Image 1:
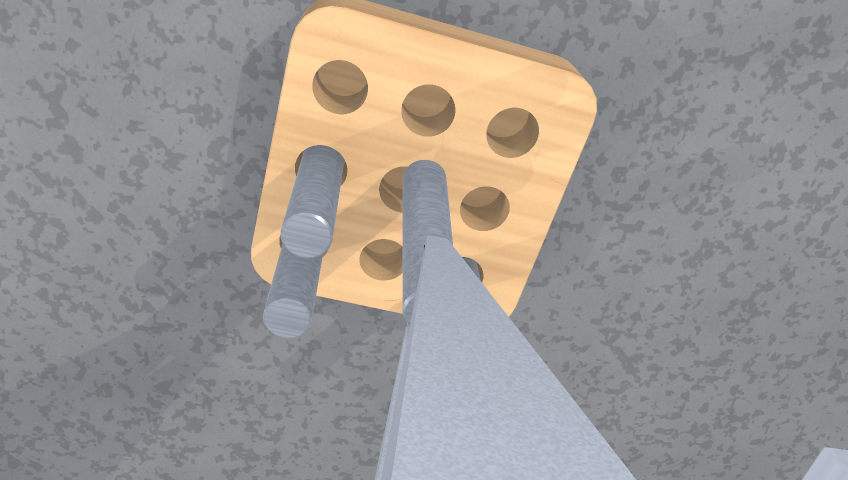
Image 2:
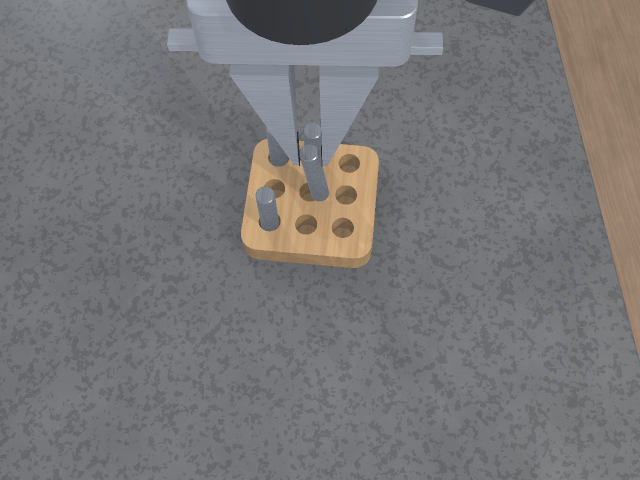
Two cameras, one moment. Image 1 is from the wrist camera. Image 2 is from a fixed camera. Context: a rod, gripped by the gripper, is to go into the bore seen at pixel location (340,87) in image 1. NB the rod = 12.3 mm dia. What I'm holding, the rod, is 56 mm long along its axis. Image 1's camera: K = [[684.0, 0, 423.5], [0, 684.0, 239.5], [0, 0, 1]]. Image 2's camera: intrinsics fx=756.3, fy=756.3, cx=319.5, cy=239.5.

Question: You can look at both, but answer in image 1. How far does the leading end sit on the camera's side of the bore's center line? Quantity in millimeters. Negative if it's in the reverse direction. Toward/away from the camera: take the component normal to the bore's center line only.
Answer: -23
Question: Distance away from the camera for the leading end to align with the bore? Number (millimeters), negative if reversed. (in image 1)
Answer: -23
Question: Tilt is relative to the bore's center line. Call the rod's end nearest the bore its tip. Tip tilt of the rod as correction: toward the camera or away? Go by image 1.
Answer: As correction, the tip should be tilted 6° away from the camera.
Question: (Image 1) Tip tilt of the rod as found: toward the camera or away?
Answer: As found, the tip is tilted 6° toward the camera.
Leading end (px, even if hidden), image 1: (424, 177)
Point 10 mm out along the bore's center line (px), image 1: (337, 99)
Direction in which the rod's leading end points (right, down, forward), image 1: [-0.02, -0.58, 0.81]
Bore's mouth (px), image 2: (349, 163)
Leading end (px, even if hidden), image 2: (320, 193)
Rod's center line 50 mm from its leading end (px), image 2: (310, 157)
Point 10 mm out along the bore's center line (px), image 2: (349, 156)
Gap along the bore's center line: 6 mm
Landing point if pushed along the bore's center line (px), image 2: (320, 197)
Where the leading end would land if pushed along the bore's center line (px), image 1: (423, 169)
